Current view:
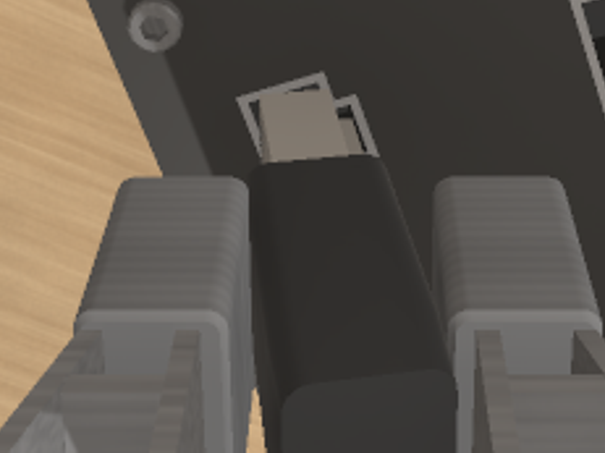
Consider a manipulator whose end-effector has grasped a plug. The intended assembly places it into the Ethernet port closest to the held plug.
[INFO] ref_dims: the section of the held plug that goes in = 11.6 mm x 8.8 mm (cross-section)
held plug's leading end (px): [294, 145]
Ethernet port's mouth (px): [303, 144]
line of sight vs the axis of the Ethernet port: 32°
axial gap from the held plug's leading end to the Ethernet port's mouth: 3.5 mm
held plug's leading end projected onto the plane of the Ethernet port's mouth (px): [296, 126]
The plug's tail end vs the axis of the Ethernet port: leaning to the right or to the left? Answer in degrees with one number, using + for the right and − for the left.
9
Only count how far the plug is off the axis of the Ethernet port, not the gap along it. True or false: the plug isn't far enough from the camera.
True
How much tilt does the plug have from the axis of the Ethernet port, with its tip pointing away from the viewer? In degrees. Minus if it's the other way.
3
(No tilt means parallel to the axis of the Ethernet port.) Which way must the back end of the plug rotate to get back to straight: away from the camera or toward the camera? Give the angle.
Away from the camera, 3°
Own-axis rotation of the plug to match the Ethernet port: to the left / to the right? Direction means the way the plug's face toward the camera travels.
left
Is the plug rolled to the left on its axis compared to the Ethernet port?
no
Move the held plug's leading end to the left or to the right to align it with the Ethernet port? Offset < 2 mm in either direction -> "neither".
neither
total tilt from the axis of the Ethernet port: 10°
